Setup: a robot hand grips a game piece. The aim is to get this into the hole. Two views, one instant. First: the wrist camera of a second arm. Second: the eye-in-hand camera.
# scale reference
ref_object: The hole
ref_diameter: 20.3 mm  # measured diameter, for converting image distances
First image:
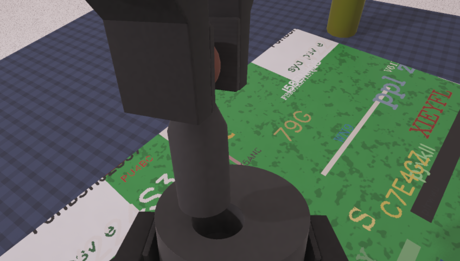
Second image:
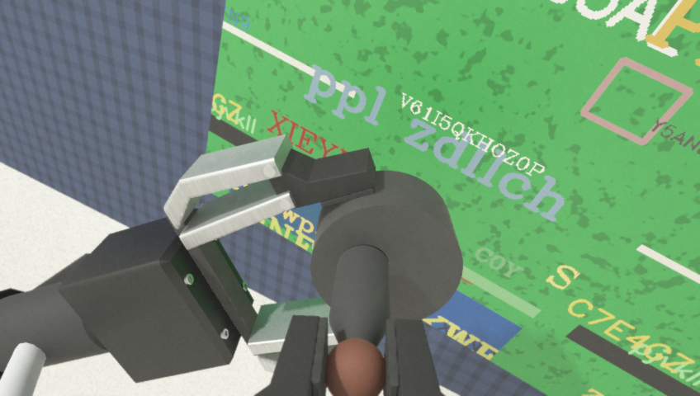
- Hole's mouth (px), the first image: x=218, y=218
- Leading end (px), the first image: x=205, y=199
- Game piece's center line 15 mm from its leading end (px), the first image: x=201, y=166
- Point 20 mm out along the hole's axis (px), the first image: x=217, y=174
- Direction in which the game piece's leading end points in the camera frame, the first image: [0.04, 0.89, 0.45]
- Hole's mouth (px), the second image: x=363, y=265
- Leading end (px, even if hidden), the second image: x=363, y=266
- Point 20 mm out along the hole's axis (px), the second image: x=363, y=299
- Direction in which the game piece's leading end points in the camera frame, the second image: [0.07, -0.44, 0.90]
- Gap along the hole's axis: 7.5 mm
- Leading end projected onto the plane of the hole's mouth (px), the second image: x=363, y=254
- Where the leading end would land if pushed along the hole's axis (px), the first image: x=205, y=215
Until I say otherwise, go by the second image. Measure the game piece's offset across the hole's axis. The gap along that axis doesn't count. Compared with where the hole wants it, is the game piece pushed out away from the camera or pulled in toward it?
Pulled in
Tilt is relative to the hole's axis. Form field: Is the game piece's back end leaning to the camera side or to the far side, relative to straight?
The back end leans 3° to the camera side.
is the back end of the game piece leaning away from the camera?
no
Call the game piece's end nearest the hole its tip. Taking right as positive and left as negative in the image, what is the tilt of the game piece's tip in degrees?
2°
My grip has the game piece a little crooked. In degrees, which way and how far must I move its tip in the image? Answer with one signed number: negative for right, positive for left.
2°
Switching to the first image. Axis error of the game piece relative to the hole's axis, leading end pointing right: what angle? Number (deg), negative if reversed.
3
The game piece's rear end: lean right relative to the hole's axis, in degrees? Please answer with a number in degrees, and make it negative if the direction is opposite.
-3
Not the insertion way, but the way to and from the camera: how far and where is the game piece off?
2.1 mm too far from the camera
